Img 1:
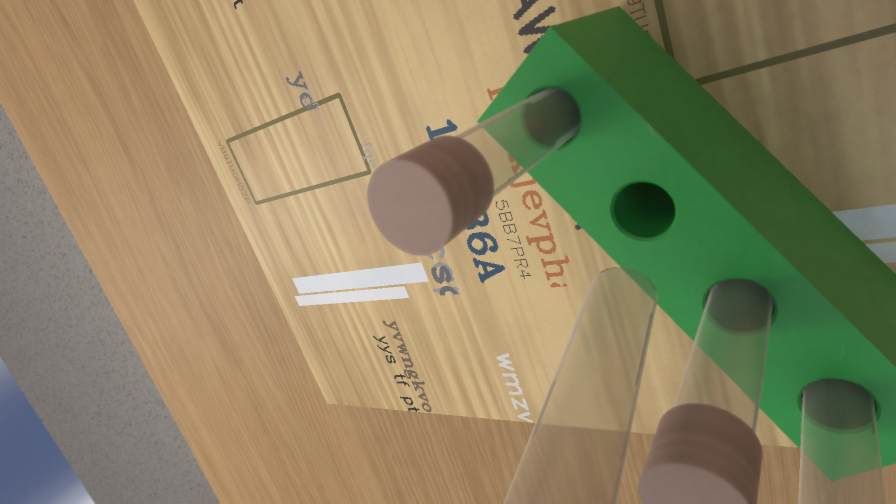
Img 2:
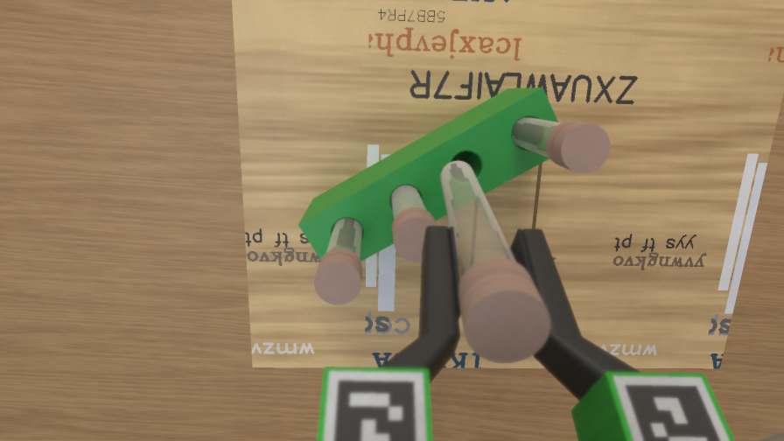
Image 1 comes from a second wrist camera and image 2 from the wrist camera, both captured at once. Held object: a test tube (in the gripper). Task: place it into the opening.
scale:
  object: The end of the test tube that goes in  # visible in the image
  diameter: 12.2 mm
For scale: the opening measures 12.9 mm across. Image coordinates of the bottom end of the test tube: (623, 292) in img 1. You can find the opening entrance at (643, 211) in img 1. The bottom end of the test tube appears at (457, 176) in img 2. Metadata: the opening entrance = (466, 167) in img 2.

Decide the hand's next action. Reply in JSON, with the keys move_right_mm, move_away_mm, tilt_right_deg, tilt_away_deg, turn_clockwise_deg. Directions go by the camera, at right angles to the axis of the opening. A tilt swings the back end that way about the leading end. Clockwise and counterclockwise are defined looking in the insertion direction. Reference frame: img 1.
{"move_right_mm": -5.0, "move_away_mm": -5.8, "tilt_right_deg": -7, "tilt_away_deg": 0, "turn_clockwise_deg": 0}
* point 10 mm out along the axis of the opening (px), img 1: (630, 229)
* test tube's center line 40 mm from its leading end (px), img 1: (574, 456)
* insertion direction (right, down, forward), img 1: [0.51, -0.42, 0.75]
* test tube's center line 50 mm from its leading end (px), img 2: (473, 226)
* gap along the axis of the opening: 0.022 m
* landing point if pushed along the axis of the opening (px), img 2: (447, 167)
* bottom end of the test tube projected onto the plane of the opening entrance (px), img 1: (651, 243)
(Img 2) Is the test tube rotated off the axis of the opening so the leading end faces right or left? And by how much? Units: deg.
right, 4.3 degrees
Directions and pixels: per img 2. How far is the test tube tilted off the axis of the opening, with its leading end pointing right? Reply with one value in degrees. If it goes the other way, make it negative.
4.3
